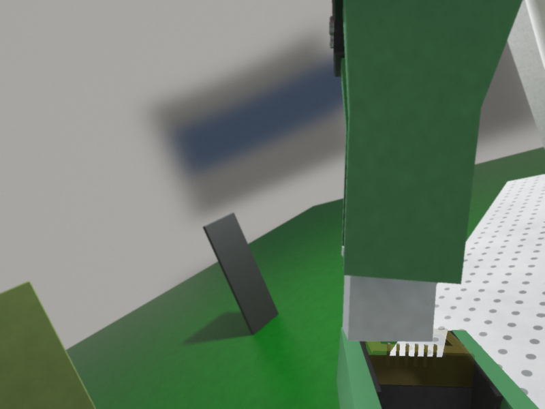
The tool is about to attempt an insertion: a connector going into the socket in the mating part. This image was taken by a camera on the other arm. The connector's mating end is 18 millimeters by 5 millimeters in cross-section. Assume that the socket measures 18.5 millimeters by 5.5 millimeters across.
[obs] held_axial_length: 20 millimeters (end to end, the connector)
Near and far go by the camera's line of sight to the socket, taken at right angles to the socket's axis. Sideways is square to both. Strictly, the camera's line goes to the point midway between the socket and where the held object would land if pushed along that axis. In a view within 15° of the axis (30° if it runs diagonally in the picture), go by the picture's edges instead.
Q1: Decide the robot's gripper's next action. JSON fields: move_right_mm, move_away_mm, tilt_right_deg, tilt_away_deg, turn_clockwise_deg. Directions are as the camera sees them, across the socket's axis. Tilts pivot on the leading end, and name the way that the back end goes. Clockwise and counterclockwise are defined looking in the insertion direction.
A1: {"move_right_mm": 6.0, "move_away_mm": 17.9, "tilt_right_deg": 0, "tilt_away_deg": 0, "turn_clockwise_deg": 1}

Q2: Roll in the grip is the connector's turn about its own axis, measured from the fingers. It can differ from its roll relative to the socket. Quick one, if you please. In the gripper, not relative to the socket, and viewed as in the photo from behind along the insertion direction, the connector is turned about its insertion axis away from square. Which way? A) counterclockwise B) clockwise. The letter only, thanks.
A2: A

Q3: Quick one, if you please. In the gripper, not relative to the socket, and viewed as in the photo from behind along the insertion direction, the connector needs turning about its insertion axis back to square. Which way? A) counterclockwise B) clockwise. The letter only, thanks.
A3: B

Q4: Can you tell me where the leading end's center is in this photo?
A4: (385, 335)

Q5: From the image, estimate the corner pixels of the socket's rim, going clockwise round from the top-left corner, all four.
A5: (375, 332), (441, 334), (453, 345), (381, 343)

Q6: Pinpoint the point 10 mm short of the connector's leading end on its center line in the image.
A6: (388, 292)

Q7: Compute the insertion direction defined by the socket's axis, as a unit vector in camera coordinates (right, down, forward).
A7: [-0.01, 0.99, 0.11]

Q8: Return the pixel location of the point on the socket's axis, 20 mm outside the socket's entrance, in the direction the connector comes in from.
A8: (417, 267)

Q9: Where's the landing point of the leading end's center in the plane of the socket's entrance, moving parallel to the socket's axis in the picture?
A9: (383, 372)

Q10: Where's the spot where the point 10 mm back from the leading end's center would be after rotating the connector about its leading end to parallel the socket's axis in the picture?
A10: (388, 292)

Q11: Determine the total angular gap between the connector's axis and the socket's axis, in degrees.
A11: 0.0 degrees
